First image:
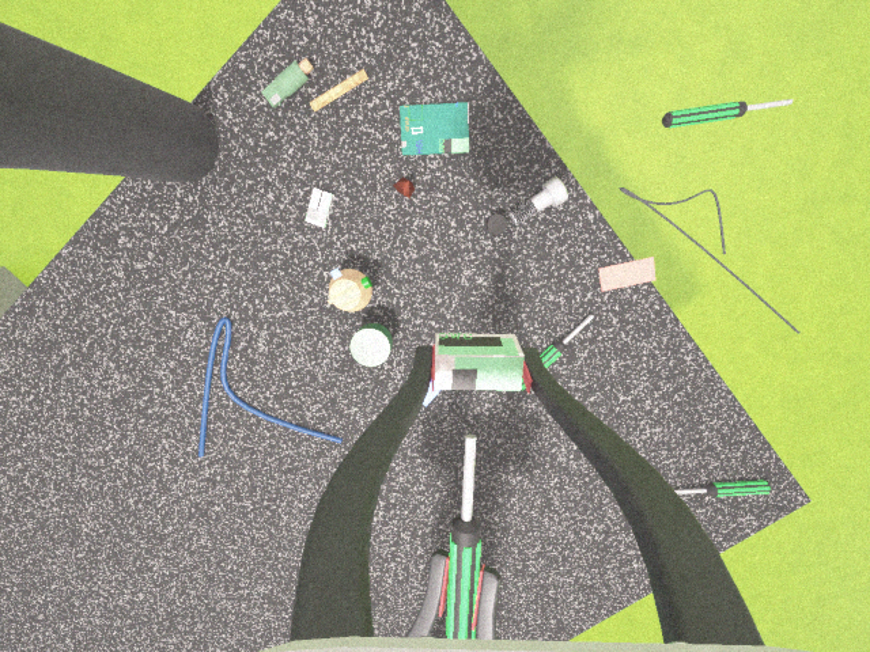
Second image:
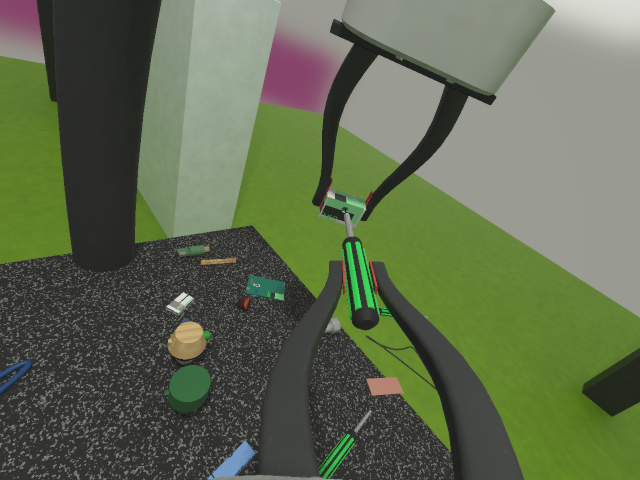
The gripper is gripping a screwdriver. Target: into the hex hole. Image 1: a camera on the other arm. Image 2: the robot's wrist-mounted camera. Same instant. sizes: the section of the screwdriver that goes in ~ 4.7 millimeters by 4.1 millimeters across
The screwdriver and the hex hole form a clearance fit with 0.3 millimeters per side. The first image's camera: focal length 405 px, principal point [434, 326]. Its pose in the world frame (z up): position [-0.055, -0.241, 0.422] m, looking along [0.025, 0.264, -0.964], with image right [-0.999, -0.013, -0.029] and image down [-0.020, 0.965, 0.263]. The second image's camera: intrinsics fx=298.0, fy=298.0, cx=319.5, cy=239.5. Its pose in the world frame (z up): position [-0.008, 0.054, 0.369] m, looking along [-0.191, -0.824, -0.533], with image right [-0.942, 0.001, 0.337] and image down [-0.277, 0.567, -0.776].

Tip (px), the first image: [470, 436]
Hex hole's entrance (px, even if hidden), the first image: [478, 381]
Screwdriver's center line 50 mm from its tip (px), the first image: [465, 536]
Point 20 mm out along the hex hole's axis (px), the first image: [476, 420]
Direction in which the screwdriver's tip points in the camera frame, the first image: [0.03, -0.98, -0.22]
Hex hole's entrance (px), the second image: [344, 209]
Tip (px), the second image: [346, 215]
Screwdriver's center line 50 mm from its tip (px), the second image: [353, 250]
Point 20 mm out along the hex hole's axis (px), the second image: [345, 224]
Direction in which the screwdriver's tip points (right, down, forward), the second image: [0.00, -0.52, 0.85]
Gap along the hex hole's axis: 21.5 mm
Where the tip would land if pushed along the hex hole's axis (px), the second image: [345, 200]
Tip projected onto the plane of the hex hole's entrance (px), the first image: [472, 392]
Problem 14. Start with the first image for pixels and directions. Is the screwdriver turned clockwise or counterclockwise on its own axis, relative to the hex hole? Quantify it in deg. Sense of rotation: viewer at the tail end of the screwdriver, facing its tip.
Hard to tell from this view: somewhere between 22 degrees clockwise and 28 degrees counterclockwise. A closer look or another angle would help.
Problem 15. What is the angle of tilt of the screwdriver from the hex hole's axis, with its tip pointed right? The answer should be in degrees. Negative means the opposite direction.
0
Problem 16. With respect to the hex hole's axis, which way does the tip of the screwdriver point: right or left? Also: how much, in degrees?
0 degrees
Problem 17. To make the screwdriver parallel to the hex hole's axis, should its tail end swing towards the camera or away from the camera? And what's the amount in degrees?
Away, 9 degrees
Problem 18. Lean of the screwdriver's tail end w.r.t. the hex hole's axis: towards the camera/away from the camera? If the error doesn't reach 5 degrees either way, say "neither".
Towards
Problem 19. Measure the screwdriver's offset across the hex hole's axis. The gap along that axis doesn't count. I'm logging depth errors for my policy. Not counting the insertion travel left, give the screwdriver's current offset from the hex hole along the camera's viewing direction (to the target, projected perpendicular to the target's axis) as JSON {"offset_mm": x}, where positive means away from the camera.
{"offset_mm": -9.6}
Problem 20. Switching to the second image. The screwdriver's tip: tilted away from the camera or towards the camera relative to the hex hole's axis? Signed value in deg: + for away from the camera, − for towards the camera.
9
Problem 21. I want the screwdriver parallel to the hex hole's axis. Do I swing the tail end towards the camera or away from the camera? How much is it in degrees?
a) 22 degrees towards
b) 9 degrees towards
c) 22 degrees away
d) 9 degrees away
d
